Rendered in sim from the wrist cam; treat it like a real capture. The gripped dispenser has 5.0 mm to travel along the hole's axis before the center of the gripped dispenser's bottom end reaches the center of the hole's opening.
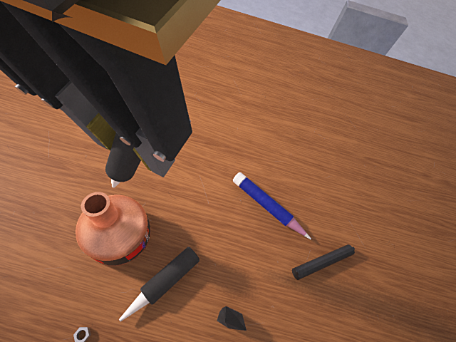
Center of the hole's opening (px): (95, 203)
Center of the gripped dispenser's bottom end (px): (113, 186)
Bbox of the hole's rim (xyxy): [84, 194, 106, 213]
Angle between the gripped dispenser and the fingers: 33°
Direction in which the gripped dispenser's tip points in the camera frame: [-0.51, 0.47, 0.72]
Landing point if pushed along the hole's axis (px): (115, 189)
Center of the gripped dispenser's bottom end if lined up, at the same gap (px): (93, 201)

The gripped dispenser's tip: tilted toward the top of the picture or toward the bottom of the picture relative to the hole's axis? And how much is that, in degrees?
Down, 2°

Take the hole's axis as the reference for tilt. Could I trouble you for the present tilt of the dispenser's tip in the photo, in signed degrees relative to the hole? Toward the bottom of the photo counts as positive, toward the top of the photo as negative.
+2°

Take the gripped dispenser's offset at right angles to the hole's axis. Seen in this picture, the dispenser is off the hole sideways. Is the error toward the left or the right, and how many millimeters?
Toward the right, 10.1 mm

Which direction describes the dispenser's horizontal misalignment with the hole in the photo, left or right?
Right

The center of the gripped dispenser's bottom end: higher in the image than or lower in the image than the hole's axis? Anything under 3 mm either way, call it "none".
Higher

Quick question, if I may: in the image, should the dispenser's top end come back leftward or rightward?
It should come back 22° leftward.

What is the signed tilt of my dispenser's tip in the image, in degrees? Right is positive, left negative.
-22°
